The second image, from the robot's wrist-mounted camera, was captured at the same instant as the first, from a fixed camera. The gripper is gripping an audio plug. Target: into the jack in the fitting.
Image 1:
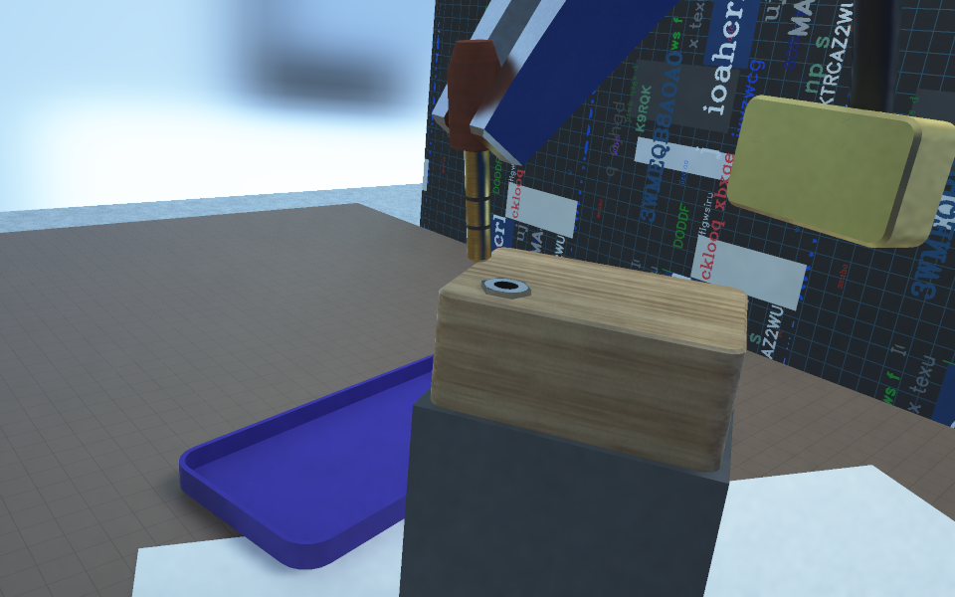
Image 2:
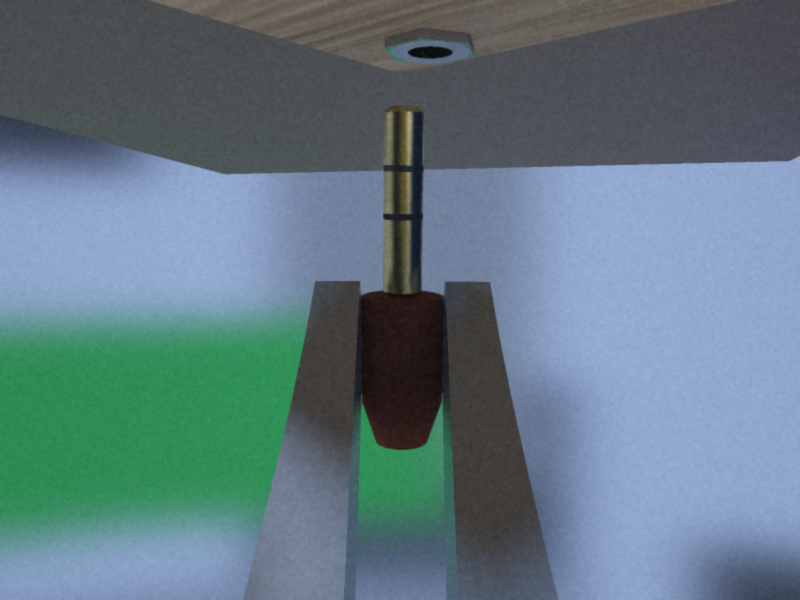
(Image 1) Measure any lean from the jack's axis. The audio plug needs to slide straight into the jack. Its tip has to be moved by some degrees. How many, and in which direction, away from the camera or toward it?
4 degrees, toward the camera.
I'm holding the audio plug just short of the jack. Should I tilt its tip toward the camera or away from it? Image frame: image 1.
Toward the camera.
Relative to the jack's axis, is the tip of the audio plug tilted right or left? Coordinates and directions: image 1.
Right
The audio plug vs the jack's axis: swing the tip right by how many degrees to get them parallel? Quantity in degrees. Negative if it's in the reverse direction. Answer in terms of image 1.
-7
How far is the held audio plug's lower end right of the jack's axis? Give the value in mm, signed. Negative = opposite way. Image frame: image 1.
-7.7
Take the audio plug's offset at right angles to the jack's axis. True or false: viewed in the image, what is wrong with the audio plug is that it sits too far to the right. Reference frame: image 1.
False
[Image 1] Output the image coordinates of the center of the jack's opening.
(506, 285)
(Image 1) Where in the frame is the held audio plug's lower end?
(479, 259)
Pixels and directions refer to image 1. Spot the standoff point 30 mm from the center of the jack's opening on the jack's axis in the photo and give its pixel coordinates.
(518, 173)
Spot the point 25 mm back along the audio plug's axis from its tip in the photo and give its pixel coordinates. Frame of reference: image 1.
(477, 165)
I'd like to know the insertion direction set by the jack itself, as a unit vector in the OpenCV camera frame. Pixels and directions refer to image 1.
[-0.09, 0.94, 0.32]
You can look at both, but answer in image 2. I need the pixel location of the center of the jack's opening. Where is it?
(430, 52)
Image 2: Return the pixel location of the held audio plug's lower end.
(404, 106)
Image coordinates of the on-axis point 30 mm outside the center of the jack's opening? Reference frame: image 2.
(428, 257)
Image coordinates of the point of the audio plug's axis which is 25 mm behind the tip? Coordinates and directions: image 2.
(402, 265)
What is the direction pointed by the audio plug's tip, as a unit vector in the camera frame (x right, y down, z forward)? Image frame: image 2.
[0.01, -0.98, -0.18]
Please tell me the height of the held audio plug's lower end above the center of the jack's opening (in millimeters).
6.5
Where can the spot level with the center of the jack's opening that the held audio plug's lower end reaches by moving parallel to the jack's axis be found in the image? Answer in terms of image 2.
(404, 64)
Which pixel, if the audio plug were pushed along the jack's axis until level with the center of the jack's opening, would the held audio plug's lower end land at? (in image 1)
(477, 282)
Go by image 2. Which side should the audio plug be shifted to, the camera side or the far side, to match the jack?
The camera side, 6.7 mm.
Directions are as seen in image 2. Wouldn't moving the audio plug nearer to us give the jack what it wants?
Yes
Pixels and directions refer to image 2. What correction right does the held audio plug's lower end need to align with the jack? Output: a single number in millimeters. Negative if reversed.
3.9
